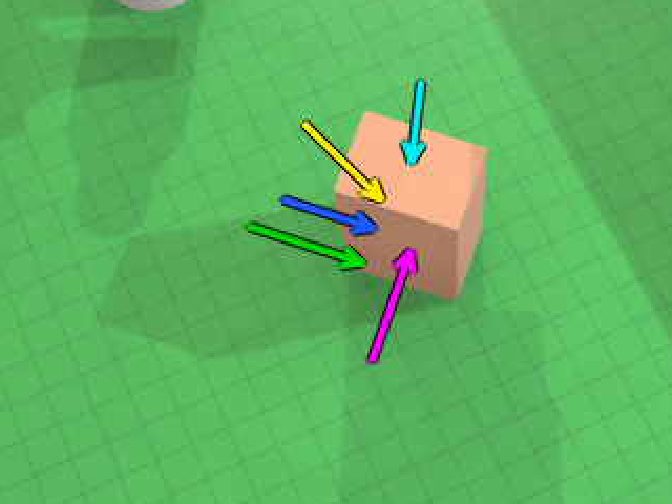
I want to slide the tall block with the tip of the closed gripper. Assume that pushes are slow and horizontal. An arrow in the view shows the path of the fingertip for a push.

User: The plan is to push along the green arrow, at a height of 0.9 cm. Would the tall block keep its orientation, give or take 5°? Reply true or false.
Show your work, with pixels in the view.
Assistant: The push goes from [250, 226] to [361, 262].
In the view, it goes mostly right.
The center of mass is at [413, 211]. Projected to the push's height, it's at [415, 240].
The push's line passes below the center of mass.
Pushing right, below the center of mass, turns it counterclockwise.
Answer: false
